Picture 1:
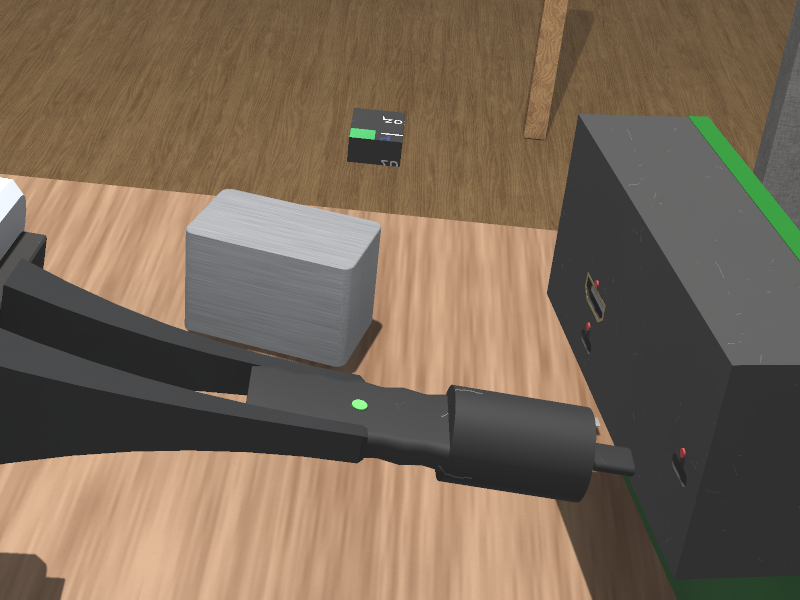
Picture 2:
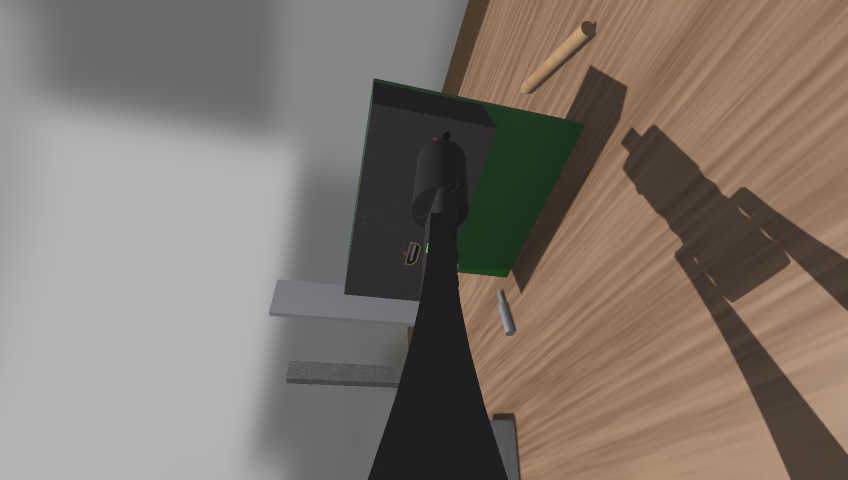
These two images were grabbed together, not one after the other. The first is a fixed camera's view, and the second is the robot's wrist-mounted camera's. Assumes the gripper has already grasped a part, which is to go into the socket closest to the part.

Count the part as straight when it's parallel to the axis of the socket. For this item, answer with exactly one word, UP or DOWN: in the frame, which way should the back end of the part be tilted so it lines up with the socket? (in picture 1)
DOWN
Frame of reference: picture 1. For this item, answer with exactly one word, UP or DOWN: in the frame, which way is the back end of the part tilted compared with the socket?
UP
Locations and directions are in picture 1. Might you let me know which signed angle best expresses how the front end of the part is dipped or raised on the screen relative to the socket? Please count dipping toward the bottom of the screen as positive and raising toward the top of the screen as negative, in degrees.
+10°
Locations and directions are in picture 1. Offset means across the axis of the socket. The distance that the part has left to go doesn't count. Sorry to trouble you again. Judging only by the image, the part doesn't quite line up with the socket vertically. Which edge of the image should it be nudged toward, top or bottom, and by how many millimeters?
Bottom, 1.7 mm
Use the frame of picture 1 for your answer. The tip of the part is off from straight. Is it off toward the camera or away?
toward
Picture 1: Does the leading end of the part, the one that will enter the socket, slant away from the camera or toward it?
toward
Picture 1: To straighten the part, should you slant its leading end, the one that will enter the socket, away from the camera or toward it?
away
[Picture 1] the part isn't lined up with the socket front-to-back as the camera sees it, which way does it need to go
back, away from the camera
